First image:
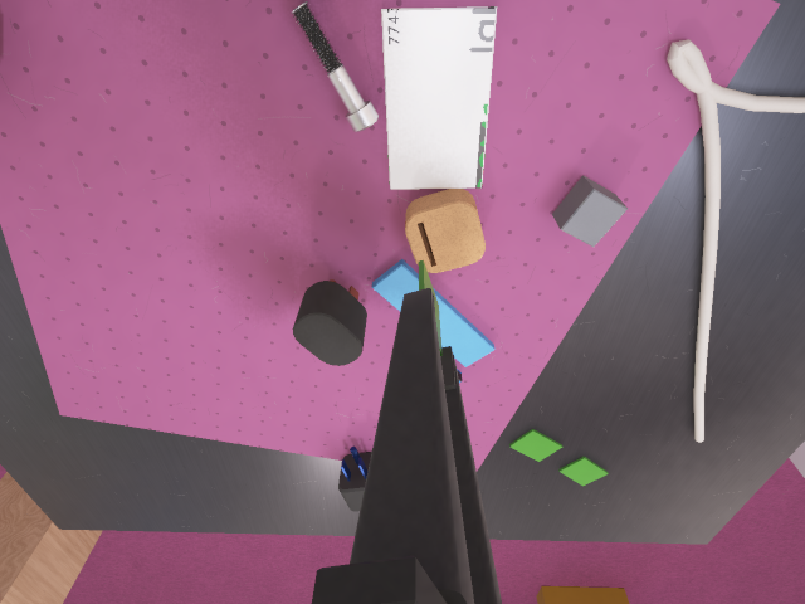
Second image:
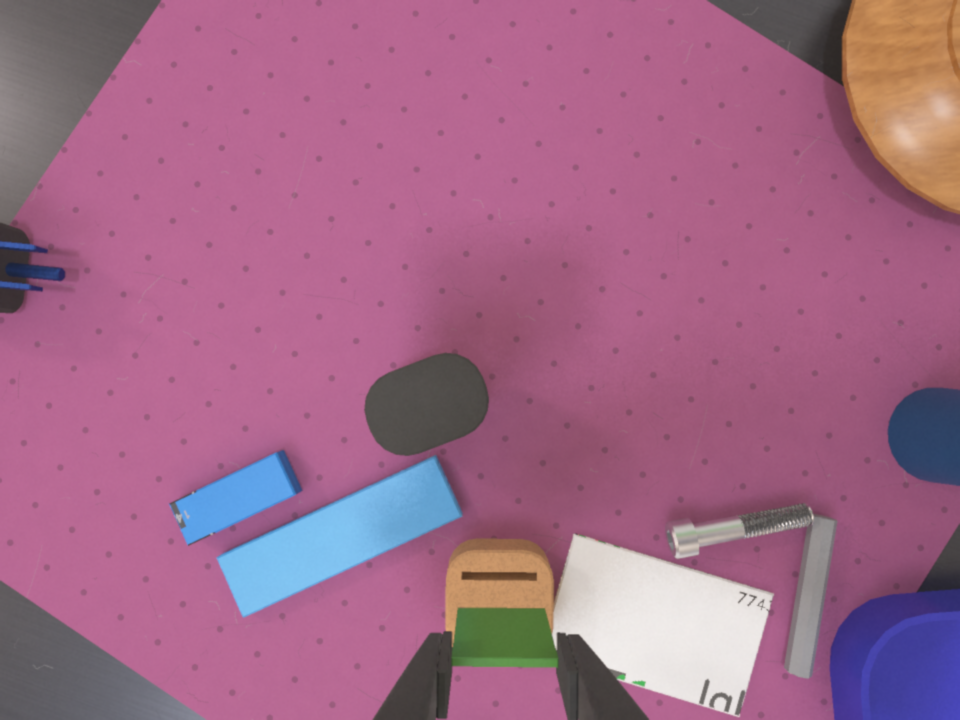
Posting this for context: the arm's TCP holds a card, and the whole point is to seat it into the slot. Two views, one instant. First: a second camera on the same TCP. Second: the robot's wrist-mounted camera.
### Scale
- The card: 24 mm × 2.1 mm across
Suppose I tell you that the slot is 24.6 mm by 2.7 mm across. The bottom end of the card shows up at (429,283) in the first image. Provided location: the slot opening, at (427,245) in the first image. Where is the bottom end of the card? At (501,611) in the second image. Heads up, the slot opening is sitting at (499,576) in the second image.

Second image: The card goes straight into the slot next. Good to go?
Yes. It's lined up and straight, so slide it straight in.
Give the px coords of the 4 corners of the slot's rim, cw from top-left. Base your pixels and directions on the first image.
(417,223), (422,222), (436,265), (431,266)
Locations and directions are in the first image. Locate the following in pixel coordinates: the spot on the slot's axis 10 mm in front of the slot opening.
(427,256)
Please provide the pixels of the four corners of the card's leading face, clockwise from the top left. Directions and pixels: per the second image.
(457,607), (545,607), (545,615), (457,614)
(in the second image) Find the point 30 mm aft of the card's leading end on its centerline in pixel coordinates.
(504,658)
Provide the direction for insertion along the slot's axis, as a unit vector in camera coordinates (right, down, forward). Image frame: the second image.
[0.01, 0.03, 1.00]
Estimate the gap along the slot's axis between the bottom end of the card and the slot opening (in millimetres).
31.9 mm
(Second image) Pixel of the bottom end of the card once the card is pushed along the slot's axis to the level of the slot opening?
(498,575)
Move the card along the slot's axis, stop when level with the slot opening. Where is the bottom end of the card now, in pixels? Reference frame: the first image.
(427,245)
